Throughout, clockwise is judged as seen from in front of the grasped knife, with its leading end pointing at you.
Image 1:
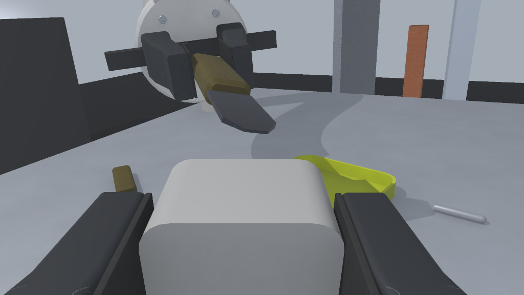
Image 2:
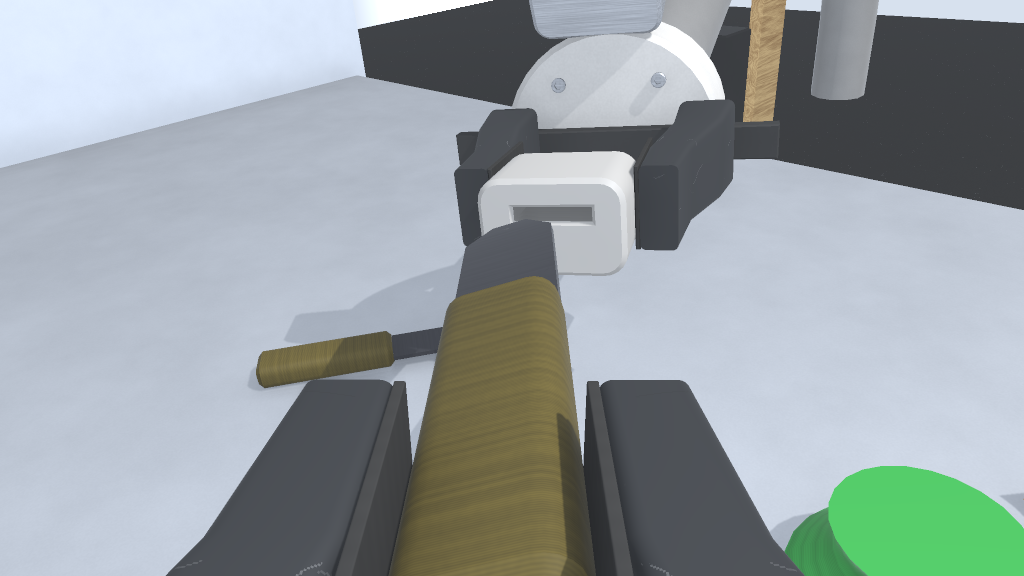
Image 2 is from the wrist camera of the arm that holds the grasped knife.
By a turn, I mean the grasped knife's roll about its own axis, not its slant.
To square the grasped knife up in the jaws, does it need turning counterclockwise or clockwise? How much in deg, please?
Counterclockwise, 17.3°
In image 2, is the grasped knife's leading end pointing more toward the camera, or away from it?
Away
